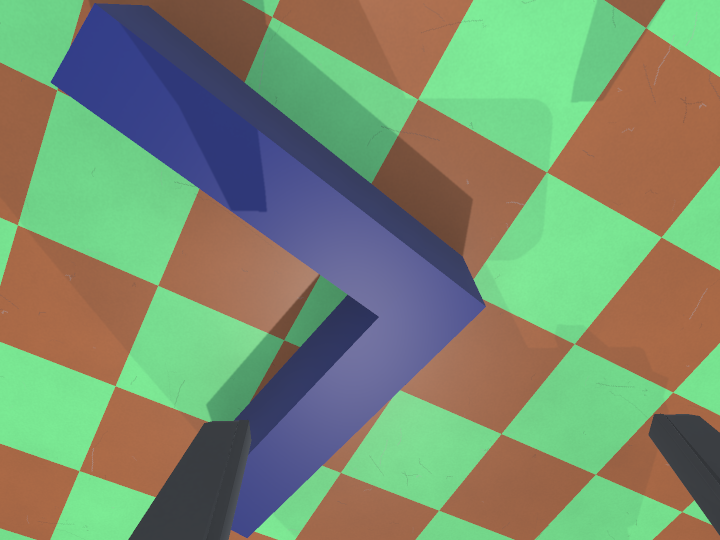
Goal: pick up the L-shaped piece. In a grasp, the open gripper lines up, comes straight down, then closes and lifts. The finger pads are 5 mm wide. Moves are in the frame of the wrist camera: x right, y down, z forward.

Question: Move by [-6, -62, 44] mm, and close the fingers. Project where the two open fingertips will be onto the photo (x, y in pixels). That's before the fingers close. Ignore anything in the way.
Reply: [261, 147] and [540, 145]

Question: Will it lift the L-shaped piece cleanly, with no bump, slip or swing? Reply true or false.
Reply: false
